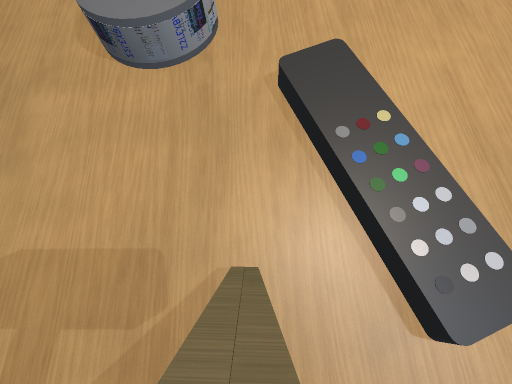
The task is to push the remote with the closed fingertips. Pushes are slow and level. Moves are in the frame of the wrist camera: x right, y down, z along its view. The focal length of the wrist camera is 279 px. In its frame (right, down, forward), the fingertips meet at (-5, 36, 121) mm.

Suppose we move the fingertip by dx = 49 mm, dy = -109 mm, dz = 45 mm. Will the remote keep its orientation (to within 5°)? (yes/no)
no

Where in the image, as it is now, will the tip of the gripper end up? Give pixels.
(330, 70)

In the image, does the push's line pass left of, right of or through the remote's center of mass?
Left of it
